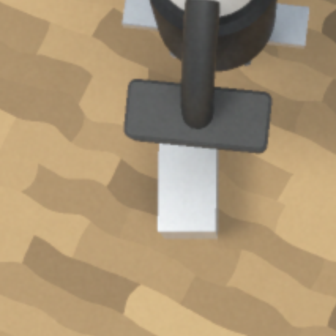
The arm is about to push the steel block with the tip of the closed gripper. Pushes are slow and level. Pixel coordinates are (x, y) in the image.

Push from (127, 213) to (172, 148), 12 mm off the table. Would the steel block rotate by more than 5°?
Yes
